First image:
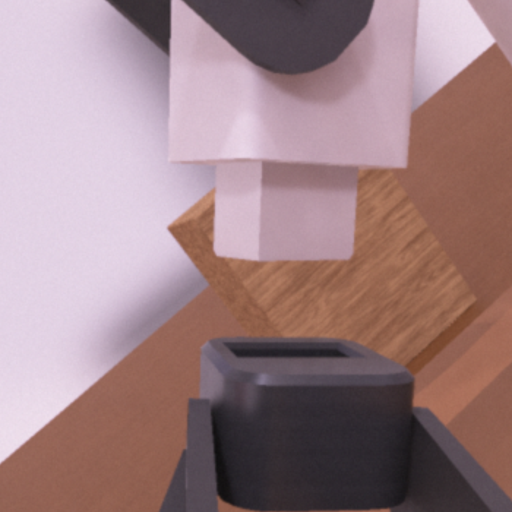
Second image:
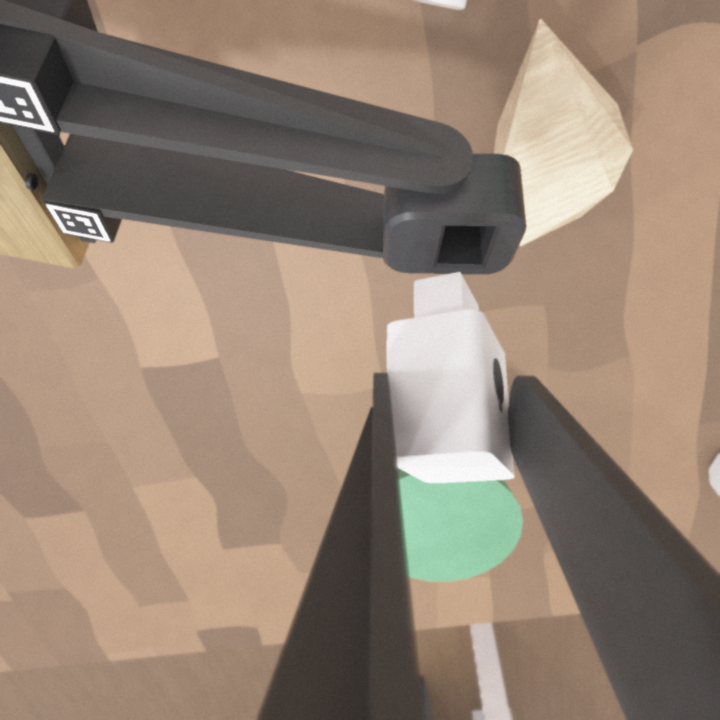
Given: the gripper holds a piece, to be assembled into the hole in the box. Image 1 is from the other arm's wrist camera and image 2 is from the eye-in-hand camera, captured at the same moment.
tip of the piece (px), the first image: (282, 257)
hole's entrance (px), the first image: (291, 349)
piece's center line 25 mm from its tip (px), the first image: (290, 95)
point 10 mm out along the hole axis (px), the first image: (294, 291)
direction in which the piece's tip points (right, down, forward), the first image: [-0.02, 0.98, 0.20]
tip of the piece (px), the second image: (447, 291)
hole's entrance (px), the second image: (465, 248)
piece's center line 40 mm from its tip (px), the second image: (452, 438)
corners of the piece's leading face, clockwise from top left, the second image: (415, 280), (460, 271), (476, 302), (435, 309)
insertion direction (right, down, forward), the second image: [0.02, -0.93, 0.37]
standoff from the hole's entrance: 16.1 mm
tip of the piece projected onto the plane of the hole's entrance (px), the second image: (445, 240)
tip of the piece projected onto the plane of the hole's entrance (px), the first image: (278, 355)
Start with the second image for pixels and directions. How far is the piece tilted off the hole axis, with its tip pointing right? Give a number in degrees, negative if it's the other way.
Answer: 0
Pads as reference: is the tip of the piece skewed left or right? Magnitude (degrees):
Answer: 0°
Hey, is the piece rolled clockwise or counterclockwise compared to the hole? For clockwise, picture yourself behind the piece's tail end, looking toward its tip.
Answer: counterclockwise
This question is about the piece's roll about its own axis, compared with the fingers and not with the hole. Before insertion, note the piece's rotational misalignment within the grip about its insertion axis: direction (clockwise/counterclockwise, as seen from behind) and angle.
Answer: Counterclockwise, 24°
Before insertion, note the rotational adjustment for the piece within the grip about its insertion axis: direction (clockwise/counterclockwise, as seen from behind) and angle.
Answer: Clockwise, 24°
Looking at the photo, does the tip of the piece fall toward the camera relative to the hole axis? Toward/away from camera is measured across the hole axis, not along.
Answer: yes
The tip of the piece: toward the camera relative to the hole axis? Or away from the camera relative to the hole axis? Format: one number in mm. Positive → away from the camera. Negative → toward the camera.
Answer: -4.9
